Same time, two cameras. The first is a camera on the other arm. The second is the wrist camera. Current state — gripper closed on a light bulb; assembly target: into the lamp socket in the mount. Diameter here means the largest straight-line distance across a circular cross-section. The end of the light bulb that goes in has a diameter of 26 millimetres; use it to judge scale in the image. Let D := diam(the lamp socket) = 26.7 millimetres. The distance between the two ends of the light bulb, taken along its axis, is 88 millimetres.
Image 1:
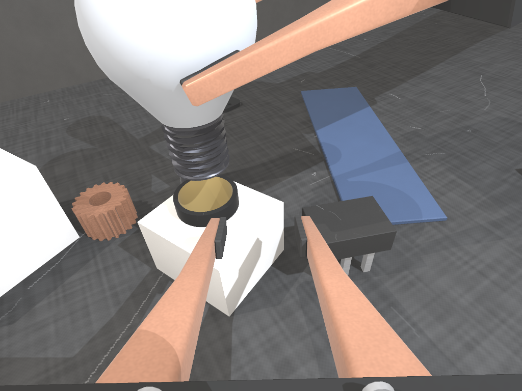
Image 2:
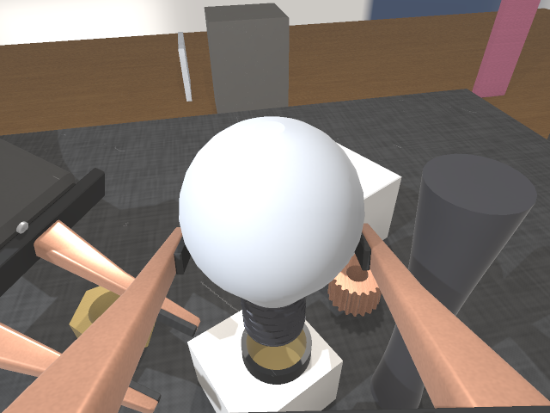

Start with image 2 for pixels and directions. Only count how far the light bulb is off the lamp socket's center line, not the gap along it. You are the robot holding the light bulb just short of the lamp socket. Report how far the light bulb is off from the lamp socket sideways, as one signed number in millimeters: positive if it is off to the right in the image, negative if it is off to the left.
-1 mm
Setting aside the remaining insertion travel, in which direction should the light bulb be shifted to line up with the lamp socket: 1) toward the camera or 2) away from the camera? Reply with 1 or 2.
2
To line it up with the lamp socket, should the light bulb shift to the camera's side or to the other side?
the other side
